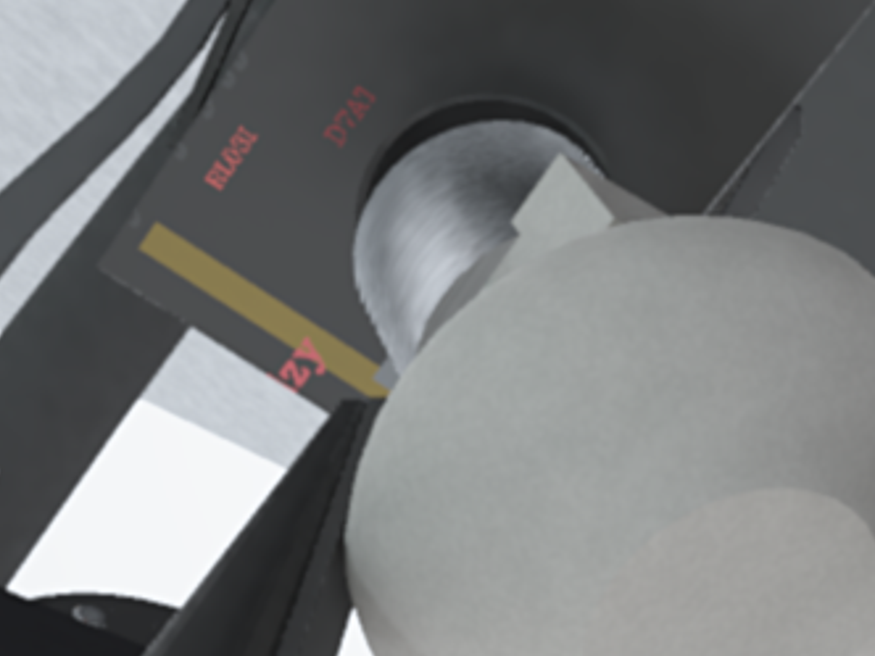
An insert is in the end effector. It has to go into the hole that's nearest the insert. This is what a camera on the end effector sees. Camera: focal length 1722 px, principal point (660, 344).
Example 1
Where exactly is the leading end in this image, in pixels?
(483, 240)
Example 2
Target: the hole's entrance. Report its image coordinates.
(491, 226)
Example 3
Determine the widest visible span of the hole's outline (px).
256 px
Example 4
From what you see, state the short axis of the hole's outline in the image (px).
239 px
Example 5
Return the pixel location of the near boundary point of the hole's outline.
(515, 104)
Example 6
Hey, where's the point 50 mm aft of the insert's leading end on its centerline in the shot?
(637, 474)
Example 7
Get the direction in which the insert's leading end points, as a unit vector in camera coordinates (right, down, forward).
[-0.37, -0.49, 0.79]
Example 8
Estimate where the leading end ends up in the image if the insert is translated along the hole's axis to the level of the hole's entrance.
(489, 206)
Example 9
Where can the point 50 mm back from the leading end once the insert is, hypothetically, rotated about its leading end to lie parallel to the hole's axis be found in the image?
(445, 425)
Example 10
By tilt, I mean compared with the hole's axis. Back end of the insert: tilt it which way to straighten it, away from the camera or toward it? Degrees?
Toward the camera, 4°
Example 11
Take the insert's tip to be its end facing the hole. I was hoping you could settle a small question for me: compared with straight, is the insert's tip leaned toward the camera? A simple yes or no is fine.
Yes
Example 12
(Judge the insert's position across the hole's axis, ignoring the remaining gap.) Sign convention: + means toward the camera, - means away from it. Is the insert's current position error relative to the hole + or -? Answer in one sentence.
The error is +.
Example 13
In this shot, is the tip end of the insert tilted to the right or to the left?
It's tilted to the left.
